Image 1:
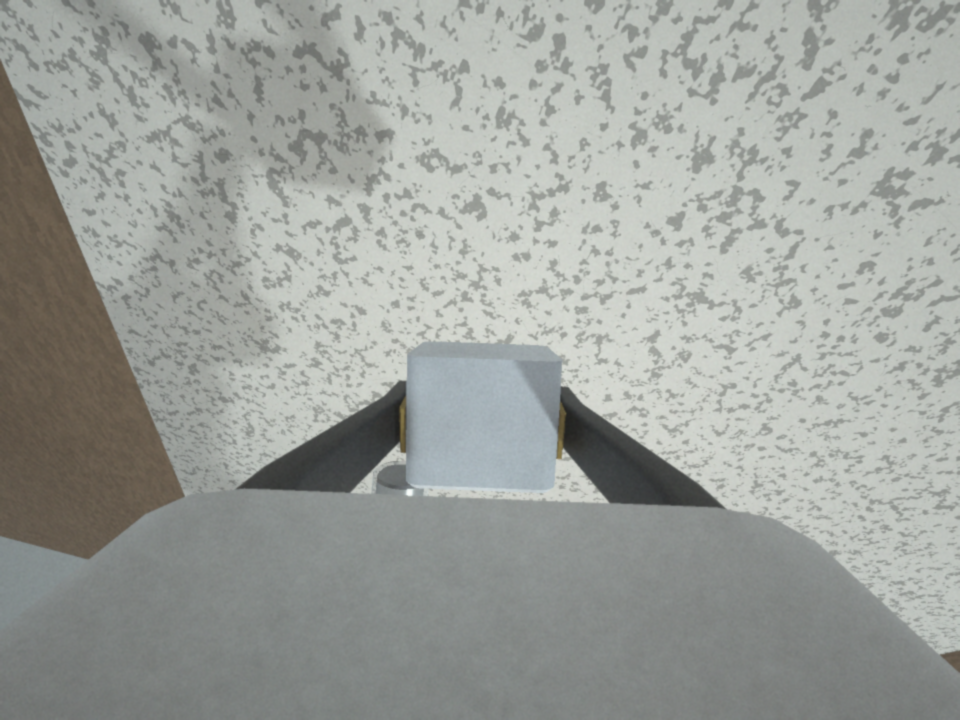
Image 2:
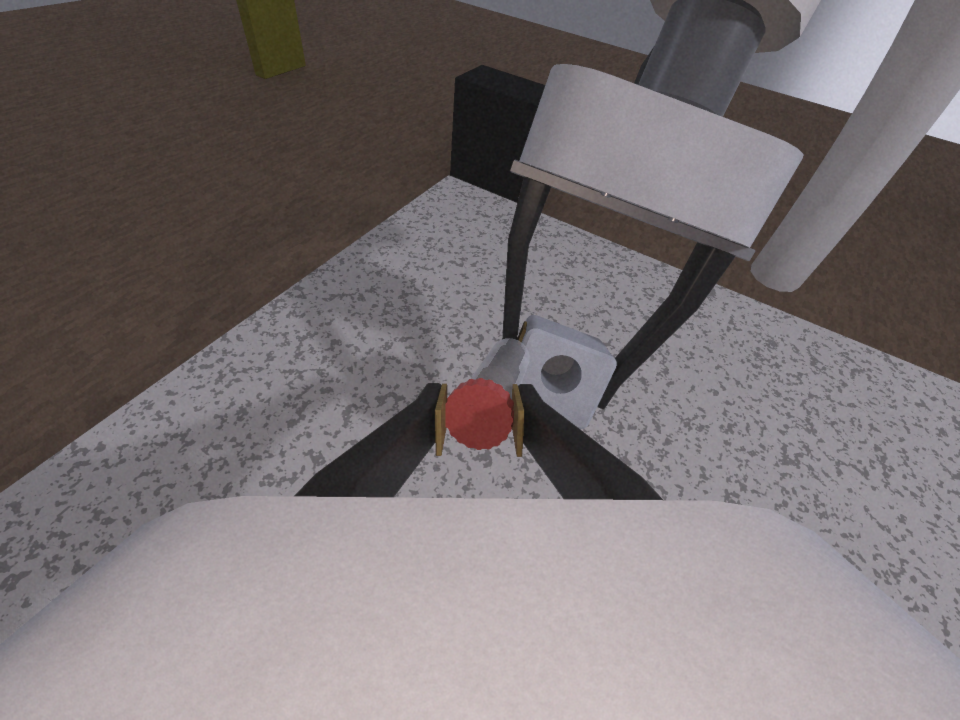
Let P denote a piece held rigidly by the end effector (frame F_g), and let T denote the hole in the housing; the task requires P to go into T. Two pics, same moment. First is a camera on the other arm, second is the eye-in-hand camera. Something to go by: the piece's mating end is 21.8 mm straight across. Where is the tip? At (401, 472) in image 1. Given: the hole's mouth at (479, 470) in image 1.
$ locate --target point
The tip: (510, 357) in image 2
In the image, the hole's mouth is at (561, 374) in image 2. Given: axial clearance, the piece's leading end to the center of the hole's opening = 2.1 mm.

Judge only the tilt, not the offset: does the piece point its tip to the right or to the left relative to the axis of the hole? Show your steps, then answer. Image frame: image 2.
Tip at (510, 357)
50 mm back along its center line: (492, 389)
If it were straight, that would be at (506, 386)
The difference has a component of 14.5 px to the left
At about 2.26 px/mm, that's 14.5 / 2.26 = 6.4 mm
Its tail end leans asin(6.4 / 50) = 7° that way, so its tip points to the right
=> right

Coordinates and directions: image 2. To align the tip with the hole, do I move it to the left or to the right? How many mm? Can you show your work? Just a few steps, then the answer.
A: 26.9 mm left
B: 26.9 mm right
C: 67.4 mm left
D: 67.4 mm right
Tip at (510, 357), hole at (561, 374)
Gap along the axis ≈ 2.1 mm
Pushed straight in, it lands at (510, 356)
Its miss has a component of 48.9 px to the left
Scale that way ≈ 1.82 px/mm
Offset = 48.9 / 1.82 = 26.9 mm
=> B

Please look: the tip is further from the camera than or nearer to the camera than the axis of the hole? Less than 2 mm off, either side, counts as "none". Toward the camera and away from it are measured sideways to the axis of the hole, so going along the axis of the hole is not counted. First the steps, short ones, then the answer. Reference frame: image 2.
Image 2: tip at (510, 357), hole at (561, 374)
Image 1: tip at (401, 472), hole at (479, 470)
Let g be the gap along the axis, d the offset away from image 2's camera, and s the offset to the right in image 2
s ≈ -26.9 mm
In image 2 it looks -16.5 mm out along the axis: 0.31 g + 0.94 d + 0.17 s = -16.5
In image 1 it looks 1.9 mm out along the axis: 0.92 g - 0.35 d + 0.18 s = 1.9
Solving: g = 2.2 mm, d = -13.4 mm
=> nearer

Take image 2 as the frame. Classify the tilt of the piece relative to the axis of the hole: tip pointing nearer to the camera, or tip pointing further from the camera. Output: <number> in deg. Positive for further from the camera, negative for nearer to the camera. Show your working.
Tip at (510, 357)
50 mm back along its center line: (492, 389)
If it were straight, that would be at (506, 386)
The difference has a component of 2.1 px further from the camera
At about 2.15 px/mm, that's 2.1 / 2.15 = 1.0 mm
Its tail end leans asin(1.0 / 50) = 1° that way, so its tip points nearer to the camera
=> -1
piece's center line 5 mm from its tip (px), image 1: (400, 484)
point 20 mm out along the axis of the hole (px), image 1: (478, 519)
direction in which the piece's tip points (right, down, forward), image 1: [0.14, -0.96, -0.22]
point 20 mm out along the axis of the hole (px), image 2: (564, 386)
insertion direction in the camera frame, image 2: [0.09, -0.27, 0.96]
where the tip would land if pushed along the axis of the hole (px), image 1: (401, 467)
